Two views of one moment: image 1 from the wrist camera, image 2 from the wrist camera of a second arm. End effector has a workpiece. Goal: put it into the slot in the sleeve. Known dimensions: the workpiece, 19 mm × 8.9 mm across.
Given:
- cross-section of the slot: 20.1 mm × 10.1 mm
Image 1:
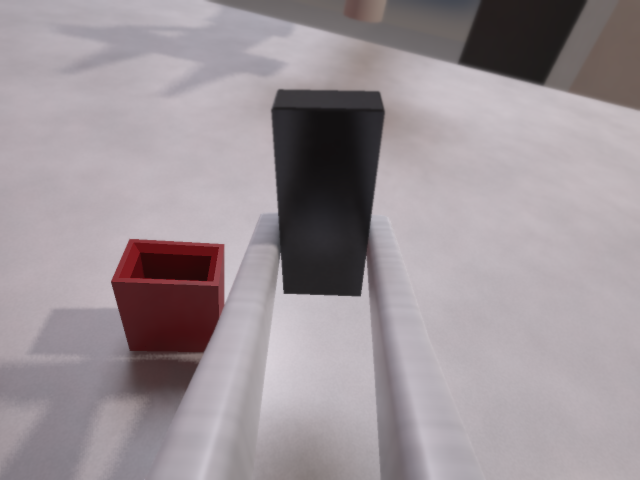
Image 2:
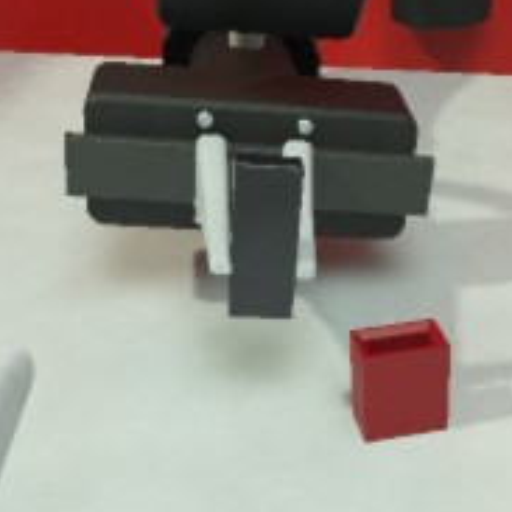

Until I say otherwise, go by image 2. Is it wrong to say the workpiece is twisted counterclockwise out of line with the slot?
Yes

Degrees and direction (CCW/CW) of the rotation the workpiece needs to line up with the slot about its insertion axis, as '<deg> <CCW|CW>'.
7 CCW

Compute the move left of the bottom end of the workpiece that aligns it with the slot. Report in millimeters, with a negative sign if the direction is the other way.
-42

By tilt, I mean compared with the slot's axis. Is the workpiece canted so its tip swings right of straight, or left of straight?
Left

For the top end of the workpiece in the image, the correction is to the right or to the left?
left

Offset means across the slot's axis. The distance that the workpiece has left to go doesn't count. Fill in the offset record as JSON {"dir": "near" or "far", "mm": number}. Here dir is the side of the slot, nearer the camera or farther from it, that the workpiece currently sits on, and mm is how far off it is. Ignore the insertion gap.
{"dir": "far", "mm": 5}

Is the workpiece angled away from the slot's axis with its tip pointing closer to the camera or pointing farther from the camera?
closer

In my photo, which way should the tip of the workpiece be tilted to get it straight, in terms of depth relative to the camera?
Away from the camera
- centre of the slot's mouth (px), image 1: (172,261)
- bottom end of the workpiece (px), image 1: (322,282)
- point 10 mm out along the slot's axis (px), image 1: (168,233)
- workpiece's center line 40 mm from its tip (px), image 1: (327,137)
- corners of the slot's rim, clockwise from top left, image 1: (138,247), (211,251), (206,276), (128,272)
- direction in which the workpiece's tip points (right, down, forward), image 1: [0.00, 0.76, 0.65]
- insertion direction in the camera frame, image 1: [-0.14, 0.76, 0.63]
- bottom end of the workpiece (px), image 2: (259,311)
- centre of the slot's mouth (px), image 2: (399,338)
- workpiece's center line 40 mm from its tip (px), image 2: (267,185)
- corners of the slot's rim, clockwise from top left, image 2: (363,334), (426,325), (436,341), (371,351)
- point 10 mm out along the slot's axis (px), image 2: (399,309)
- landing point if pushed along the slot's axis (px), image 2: (261,335)
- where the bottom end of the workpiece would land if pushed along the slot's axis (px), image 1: (317,303)
